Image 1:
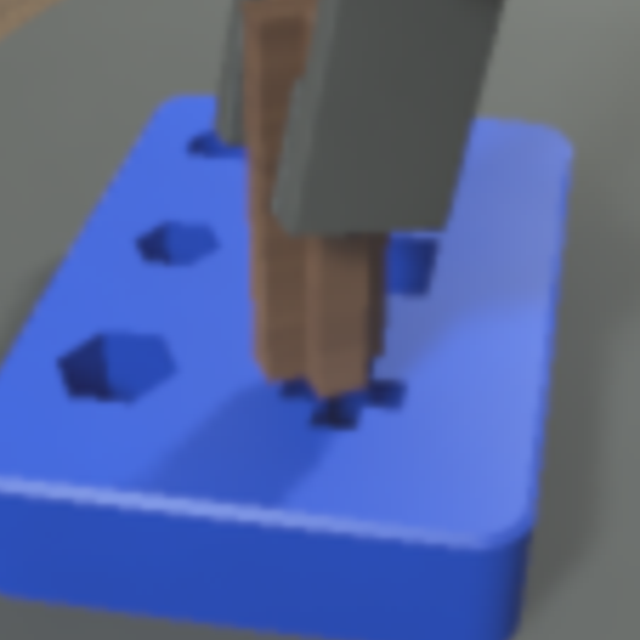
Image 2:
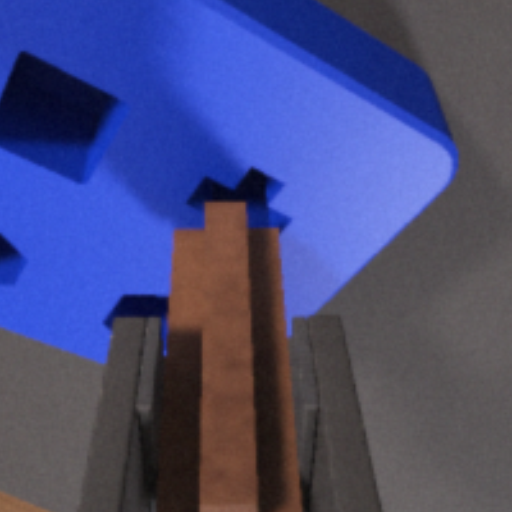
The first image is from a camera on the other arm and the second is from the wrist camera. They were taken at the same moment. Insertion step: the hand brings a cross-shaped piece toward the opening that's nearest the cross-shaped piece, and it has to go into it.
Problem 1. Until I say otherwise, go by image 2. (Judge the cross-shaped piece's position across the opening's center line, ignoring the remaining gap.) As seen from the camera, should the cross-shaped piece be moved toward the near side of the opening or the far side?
near

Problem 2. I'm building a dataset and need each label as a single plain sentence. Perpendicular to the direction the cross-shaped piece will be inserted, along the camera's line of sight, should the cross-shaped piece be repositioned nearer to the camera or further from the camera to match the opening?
It should be repositioned nearer to the camera.

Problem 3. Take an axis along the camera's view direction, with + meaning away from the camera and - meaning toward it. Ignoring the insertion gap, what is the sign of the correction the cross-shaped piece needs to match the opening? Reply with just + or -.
-

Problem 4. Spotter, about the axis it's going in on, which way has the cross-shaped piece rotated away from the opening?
Counterclockwise

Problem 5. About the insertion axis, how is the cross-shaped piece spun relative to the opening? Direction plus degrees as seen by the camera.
CCW 32°

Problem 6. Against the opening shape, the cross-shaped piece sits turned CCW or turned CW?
CCW

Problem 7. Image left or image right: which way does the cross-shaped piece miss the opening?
Image left

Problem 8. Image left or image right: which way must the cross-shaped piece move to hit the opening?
Image right

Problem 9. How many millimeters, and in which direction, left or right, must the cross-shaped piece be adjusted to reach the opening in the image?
2.5 mm, right
